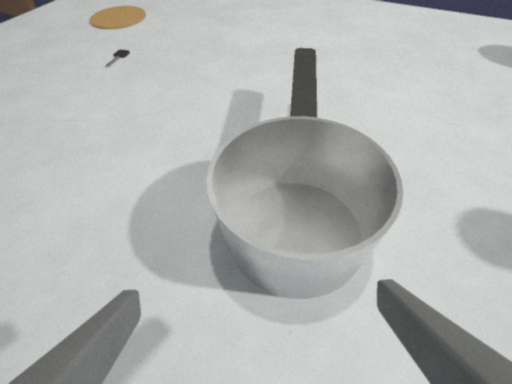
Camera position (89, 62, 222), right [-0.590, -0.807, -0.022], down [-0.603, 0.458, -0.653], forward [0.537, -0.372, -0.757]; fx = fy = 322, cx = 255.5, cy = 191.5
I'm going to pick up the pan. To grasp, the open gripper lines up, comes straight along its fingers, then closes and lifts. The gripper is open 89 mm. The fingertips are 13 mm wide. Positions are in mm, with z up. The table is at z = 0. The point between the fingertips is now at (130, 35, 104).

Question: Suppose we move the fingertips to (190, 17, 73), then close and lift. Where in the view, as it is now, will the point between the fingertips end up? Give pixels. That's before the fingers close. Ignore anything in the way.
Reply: (221, 220)

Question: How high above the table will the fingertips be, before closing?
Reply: 73 mm

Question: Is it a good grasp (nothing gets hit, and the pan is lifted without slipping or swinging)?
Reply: No
